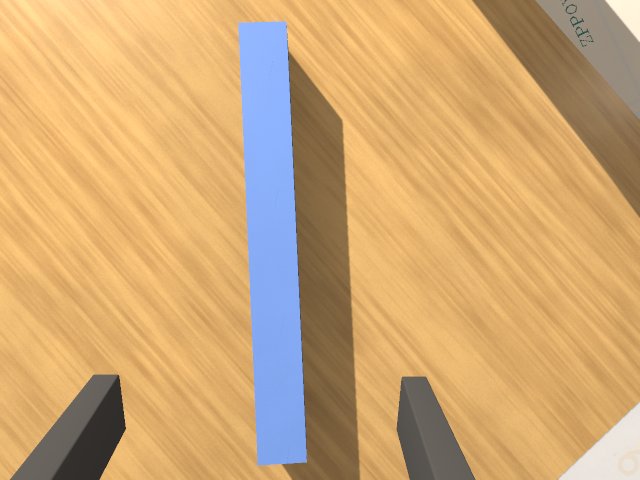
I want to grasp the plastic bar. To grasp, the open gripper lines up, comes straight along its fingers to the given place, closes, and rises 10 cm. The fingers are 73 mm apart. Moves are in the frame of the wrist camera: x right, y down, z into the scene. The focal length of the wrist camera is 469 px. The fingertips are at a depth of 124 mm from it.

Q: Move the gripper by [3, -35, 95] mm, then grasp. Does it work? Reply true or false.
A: true

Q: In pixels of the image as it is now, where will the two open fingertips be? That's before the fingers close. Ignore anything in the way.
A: [214, 256] and [370, 259]

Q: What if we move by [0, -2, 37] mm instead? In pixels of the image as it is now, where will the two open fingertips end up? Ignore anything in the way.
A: [168, 358] and [381, 360]

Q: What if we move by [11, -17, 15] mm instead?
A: [180, 326] and [427, 329]
